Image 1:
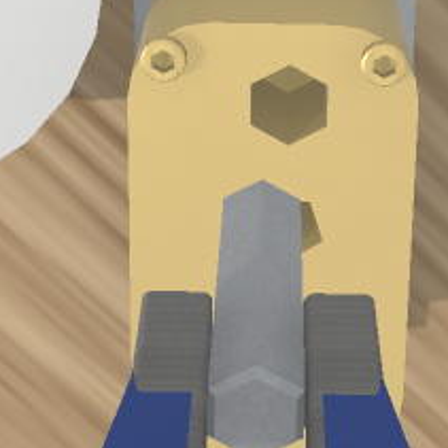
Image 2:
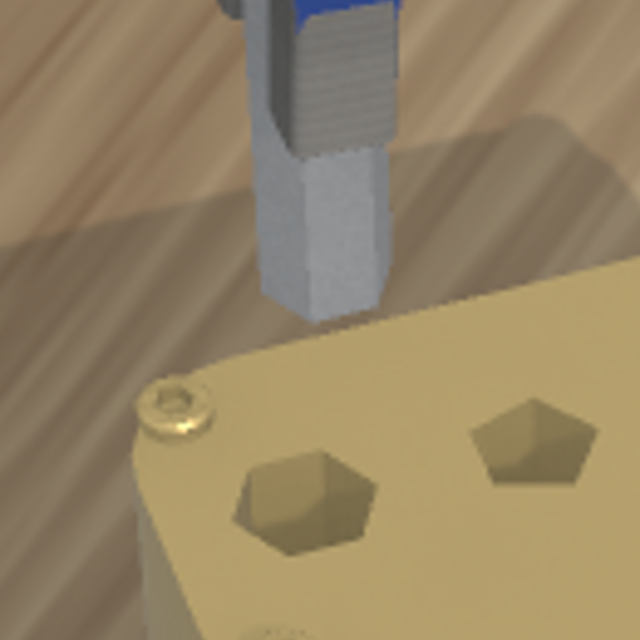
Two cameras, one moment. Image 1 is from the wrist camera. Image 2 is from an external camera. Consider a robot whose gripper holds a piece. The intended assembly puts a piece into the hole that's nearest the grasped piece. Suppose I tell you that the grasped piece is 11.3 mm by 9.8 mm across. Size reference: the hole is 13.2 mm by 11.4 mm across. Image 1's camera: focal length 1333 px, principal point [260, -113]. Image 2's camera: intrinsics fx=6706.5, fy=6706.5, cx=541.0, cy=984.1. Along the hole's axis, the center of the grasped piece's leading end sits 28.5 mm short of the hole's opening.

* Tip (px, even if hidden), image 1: [261, 215]
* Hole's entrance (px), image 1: [289, 105]
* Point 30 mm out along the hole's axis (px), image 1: [290, 208]
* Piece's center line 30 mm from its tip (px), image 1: [257, 360]
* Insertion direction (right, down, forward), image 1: [0.02, -0.28, 0.96]
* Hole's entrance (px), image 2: [305, 503]
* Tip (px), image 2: [327, 283]
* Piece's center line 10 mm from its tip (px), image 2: [322, 193]
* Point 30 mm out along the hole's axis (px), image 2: [290, 247]
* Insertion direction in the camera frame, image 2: [0.01, 0.65, 0.76]
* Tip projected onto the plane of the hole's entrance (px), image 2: [340, 525]
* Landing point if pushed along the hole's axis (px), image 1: [264, 117]

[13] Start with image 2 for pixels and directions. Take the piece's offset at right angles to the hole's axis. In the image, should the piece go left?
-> Yes

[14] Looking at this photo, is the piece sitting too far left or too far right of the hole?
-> It's sitting too far right.

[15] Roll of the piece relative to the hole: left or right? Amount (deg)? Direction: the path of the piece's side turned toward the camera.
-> 0°

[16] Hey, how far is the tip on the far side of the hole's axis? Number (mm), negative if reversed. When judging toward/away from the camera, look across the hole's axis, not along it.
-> -3

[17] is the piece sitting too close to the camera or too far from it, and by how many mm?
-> too close to the camera, 3 mm

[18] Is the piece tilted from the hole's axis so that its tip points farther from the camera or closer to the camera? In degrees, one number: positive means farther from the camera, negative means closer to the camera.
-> 0

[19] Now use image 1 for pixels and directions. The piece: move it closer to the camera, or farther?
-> Closer

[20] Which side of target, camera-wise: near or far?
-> Far.
